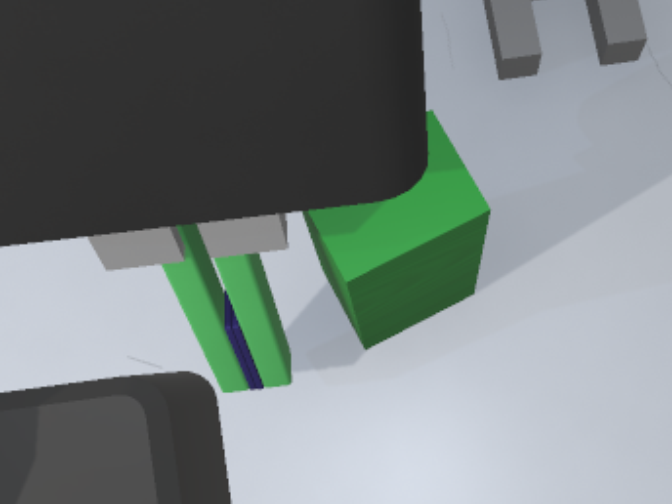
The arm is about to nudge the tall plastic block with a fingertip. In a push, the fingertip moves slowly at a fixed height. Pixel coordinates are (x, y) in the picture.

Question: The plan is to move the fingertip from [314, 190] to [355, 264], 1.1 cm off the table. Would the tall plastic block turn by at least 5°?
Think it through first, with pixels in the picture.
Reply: In the picture, it goes mostly down.
The center of mass is at [394, 244]. Projected to the push's height, it's at [397, 272].
The push's line passes left of the center of mass.
Pushing down, left of the center of mass, turns it counterclockwise.
Answer: Yes.
